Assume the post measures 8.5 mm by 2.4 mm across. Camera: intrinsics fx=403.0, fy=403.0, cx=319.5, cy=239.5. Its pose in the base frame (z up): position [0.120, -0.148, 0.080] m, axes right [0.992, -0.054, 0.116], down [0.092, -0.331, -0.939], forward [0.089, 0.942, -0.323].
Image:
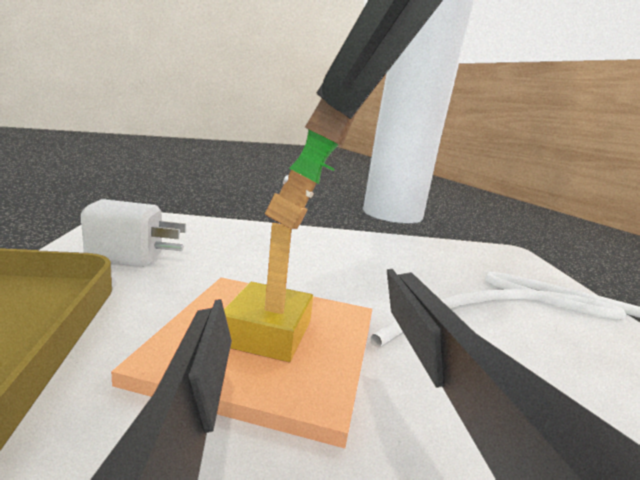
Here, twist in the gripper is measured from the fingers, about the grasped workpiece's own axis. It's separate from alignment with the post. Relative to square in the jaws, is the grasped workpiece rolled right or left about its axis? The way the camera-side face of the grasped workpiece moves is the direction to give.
left
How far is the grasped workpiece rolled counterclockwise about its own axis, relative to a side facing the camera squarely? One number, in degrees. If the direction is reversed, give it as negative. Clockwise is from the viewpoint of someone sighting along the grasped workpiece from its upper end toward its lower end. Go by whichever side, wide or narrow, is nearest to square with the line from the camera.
-20
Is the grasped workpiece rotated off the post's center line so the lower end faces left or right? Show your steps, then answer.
Lower end at (281, 222)
30 mm back along its center line: (316, 150)
If it were straight, that would be at (288, 142)
The difference has a component of 29.5 px right
At about 2.75 px/mm, that's 29.5 / 2.75 = 10.7 mm
Its upper end leans asin(10.7 / 30) = 21° that way, so its lower end points left
Final answer: left
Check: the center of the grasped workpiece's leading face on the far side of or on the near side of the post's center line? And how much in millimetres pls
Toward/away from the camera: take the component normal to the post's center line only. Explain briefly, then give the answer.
Lower end at (281, 222), post at (281, 225)
Gap along the axis ≈ 2.5 mm
Pushed straight on, it lands at (280, 228)
Its miss has a component of 3.4 px to the near side
Scale that way ≈ 0.78 px/mm
Offset = 3.4 / 0.78 = 4.4 mm
Final answer: near side, 4.4 mm
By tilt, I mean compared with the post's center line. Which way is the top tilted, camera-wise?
Away from the camera.
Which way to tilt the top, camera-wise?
Toward the camera.
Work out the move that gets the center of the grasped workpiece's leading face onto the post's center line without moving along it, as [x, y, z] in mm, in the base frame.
[0.4, 4.3, 0.0]
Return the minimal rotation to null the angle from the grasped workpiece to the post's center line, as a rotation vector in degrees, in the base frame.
[7, -21, 0]
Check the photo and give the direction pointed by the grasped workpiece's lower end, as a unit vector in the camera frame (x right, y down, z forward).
[-0.45, 0.88, 0.16]
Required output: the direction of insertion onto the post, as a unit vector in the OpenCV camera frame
[-0.12, 0.94, 0.32]
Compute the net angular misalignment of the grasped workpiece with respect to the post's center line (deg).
22 degrees
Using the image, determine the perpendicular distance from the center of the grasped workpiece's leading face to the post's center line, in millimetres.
4.4 mm
